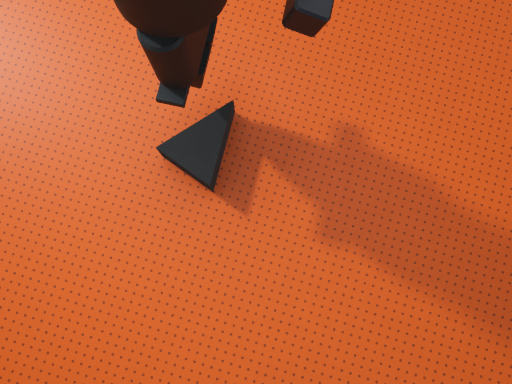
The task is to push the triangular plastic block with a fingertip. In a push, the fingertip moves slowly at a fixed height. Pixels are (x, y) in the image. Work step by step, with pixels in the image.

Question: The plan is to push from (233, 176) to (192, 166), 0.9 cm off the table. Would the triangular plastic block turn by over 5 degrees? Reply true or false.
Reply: Center of mass: (201, 148)
Looking along the push, its line passes 1.8 cm left of the center of mass.
Pushing on the left turns it clockwise.
Answer: true
